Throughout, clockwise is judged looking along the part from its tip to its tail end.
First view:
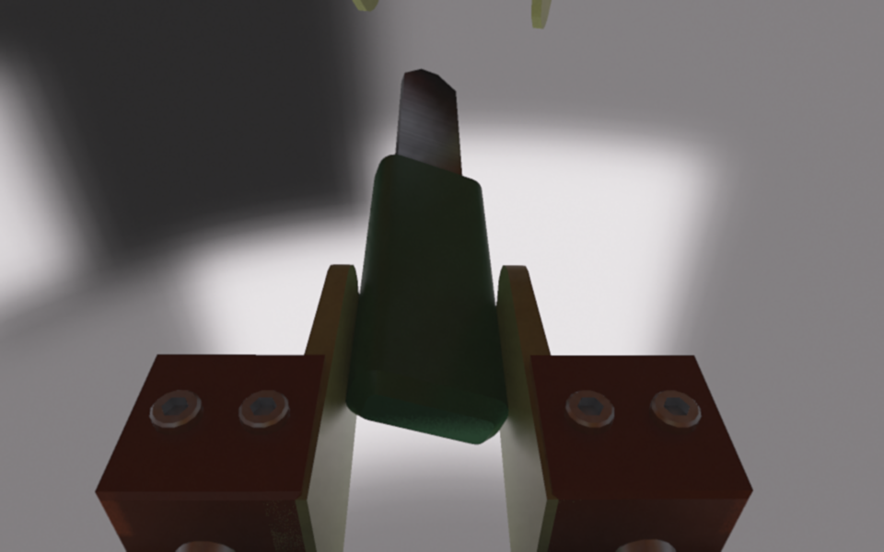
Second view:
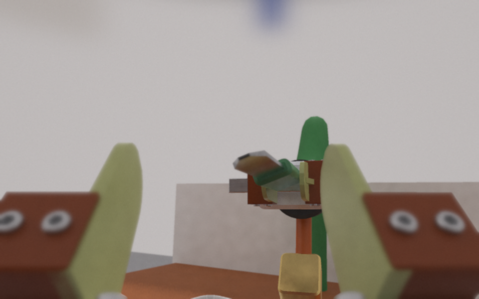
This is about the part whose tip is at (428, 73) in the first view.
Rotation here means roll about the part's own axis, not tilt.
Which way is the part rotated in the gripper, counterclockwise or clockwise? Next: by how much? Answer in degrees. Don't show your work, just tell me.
Counterclockwise, 20°
